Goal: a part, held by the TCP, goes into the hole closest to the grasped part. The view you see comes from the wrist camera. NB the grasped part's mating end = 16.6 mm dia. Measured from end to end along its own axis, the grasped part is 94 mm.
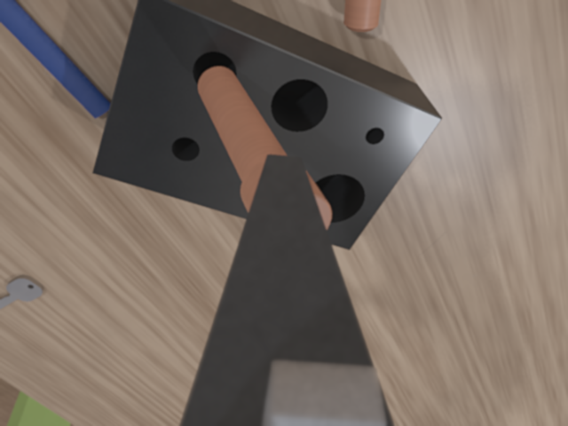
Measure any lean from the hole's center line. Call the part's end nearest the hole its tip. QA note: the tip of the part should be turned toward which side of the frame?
Right
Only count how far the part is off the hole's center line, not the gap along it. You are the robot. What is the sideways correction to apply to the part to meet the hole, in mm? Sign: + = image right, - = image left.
-1 mm
